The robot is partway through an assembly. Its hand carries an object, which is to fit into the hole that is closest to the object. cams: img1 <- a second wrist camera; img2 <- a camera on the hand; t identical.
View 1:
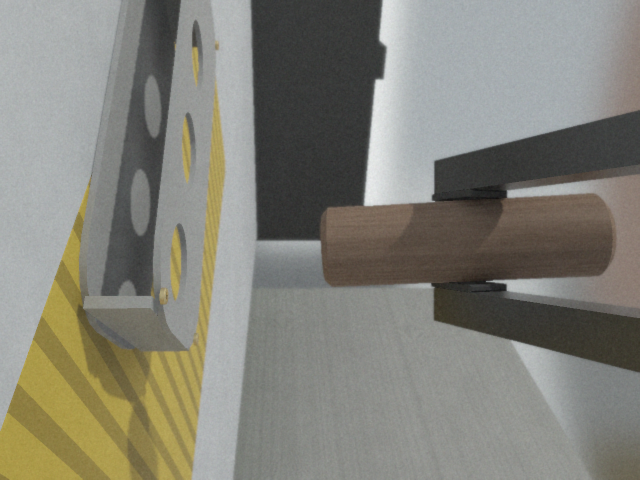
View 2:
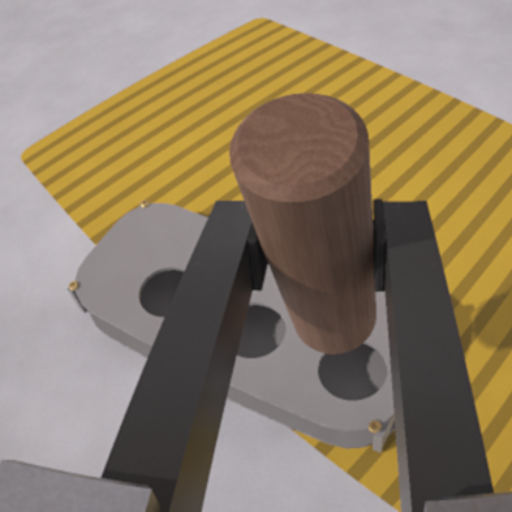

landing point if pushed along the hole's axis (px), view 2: (338, 381)
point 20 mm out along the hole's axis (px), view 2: (352, 340)
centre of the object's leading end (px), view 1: (324, 247)
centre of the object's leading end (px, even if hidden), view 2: (335, 316)
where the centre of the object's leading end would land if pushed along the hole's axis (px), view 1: (176, 247)
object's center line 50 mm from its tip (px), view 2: (313, 217)

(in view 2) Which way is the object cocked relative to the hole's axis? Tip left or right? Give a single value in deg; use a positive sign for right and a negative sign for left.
3

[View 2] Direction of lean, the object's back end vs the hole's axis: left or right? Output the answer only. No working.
left
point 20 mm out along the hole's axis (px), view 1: (250, 263)
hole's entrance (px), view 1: (179, 263)

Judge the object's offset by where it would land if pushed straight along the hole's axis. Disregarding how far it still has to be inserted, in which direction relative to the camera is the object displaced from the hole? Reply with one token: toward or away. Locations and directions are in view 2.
toward

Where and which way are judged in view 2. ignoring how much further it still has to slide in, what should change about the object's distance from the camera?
make it farther
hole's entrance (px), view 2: (352, 369)

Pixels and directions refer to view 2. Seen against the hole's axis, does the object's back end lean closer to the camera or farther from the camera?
closer

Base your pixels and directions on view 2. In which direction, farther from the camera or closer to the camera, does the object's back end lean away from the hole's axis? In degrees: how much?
closer, 10°

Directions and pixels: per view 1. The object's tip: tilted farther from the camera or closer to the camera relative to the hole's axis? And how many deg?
farther, 10°

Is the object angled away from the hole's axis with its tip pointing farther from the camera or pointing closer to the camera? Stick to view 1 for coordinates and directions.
farther
